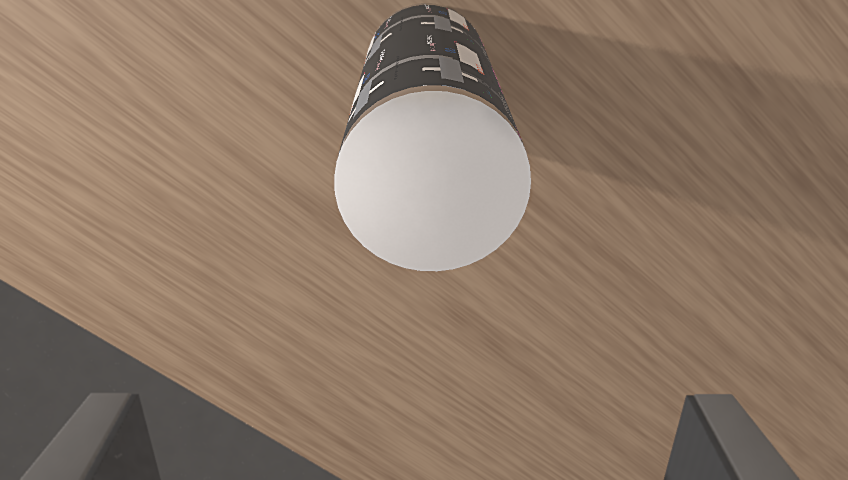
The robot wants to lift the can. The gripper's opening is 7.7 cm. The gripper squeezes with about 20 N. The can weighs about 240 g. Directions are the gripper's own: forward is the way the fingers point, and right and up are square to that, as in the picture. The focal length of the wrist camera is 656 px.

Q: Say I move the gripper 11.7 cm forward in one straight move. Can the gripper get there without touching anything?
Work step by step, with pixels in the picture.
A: Path of the gripper's tip: [413, 451] to [415, 159]
Height above the table: 22.5 cm to 10.8 cm
Nothing is in the way.
Answer: Yes.

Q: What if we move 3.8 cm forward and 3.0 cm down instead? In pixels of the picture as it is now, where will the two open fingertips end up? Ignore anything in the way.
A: [240, 419] and [586, 419]

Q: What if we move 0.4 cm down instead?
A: [158, 468] and [665, 468]
